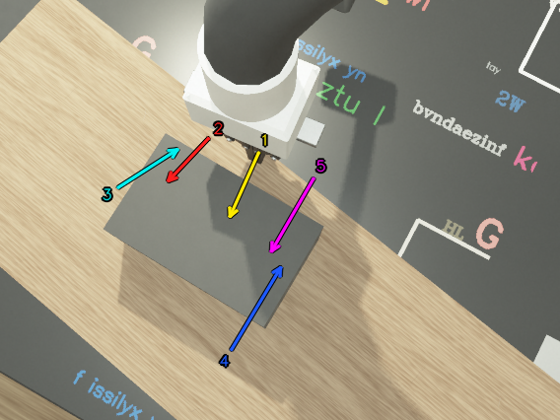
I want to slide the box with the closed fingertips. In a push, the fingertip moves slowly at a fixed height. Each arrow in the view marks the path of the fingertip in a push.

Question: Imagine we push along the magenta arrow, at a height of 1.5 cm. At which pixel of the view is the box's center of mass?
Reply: (217, 235)

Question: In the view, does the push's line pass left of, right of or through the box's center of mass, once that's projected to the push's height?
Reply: Right of it

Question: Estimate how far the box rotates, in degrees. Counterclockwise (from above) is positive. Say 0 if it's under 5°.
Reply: -21
